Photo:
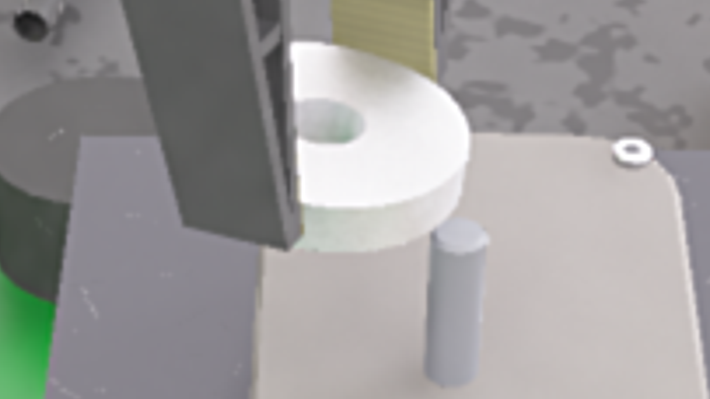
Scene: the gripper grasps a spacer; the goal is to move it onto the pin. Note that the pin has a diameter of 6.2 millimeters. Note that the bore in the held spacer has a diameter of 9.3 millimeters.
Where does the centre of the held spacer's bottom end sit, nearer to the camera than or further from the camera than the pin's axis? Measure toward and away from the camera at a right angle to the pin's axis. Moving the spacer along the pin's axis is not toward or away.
Further
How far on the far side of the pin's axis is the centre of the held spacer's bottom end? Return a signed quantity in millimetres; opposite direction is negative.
7
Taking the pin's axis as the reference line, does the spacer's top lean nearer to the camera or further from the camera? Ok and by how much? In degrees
1.4° further
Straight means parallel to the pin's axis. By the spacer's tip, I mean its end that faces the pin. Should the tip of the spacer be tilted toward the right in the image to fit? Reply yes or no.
yes
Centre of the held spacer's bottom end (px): (317, 168)
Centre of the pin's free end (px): (458, 231)
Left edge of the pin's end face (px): (435, 230)
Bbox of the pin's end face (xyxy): [435, 217, 482, 245]
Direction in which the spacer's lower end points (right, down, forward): [-0.14, 0.77, 0.62]
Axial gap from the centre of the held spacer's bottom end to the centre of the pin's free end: 3 mm
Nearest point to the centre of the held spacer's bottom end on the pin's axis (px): (460, 211)
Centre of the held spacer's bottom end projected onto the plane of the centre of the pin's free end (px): (316, 188)
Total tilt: 5.7°
